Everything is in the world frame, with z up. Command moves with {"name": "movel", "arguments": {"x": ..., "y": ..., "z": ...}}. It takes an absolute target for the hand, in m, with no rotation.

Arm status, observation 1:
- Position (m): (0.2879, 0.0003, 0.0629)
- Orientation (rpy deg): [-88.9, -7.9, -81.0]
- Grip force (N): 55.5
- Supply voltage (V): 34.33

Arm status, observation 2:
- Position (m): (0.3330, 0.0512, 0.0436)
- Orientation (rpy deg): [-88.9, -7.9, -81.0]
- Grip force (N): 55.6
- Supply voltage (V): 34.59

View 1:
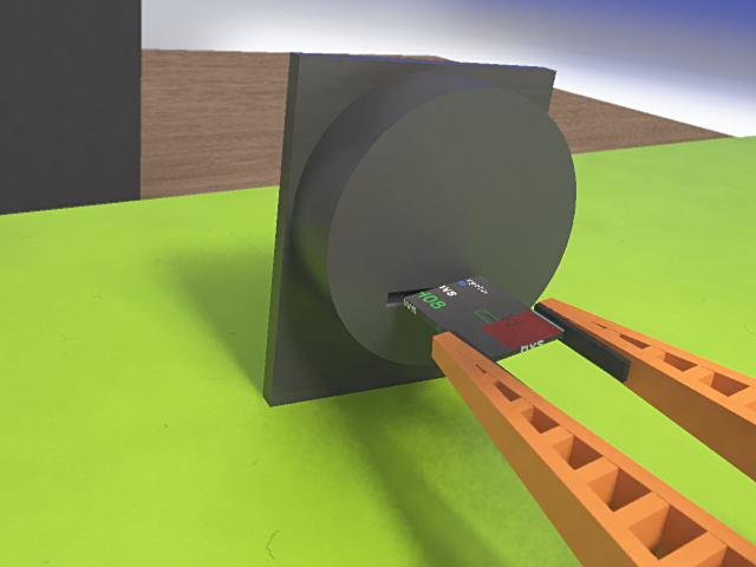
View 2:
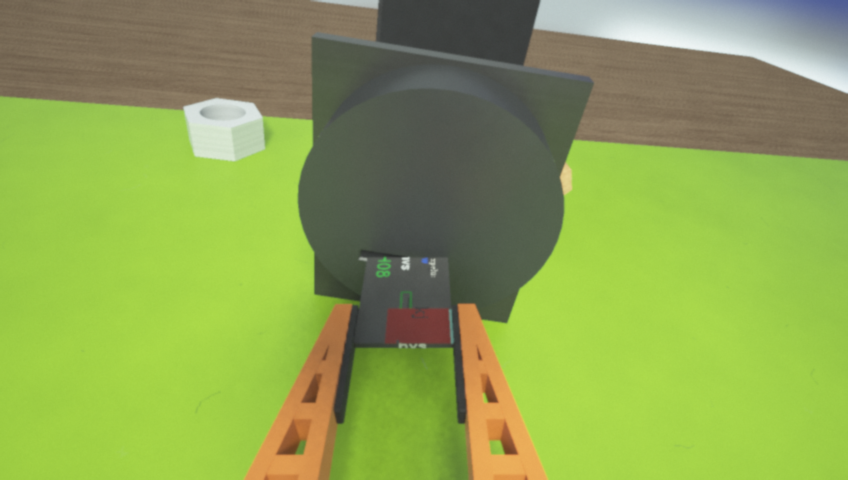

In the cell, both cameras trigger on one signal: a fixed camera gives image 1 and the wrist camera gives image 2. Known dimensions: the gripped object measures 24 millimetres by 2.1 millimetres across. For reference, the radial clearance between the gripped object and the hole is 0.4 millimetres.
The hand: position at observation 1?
(0.2879, 0.0003, 0.0629)

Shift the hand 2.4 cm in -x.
{"name": "movel", "arguments": {"x": 0.3090, "y": 0.0512, "z": 0.0436}}
